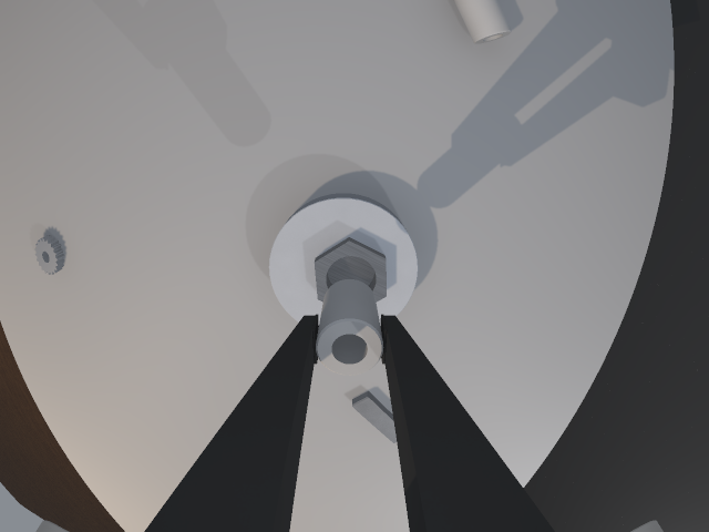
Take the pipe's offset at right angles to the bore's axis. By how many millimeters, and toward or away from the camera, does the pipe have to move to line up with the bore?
4 mm away from the camera.
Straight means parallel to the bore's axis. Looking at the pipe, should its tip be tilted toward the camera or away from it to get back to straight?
toward
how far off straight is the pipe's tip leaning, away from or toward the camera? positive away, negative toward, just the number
+3°
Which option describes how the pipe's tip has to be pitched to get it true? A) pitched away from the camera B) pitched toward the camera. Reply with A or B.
B
